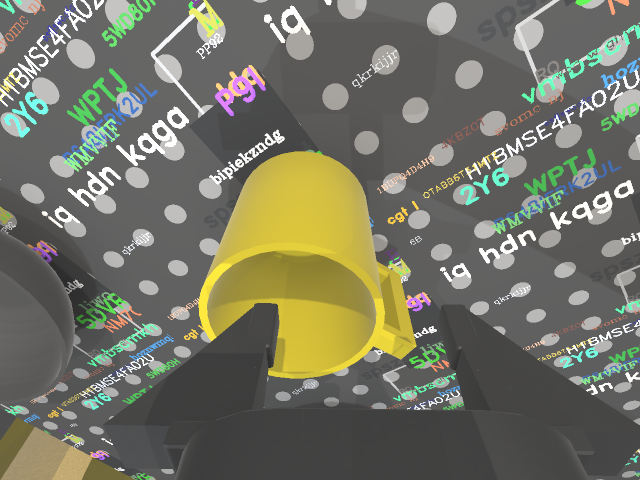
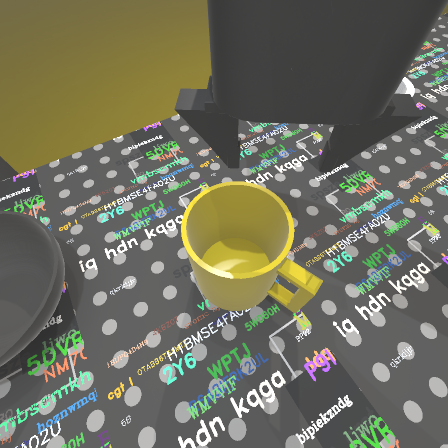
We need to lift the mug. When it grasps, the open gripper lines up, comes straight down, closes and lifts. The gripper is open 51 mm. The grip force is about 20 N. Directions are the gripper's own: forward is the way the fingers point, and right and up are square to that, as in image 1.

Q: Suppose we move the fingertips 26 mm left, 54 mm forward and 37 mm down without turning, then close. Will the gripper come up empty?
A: Yes

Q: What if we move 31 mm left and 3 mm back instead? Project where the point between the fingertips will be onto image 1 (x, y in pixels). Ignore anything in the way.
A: [260, 321]

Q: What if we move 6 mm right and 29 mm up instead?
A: [386, 237]
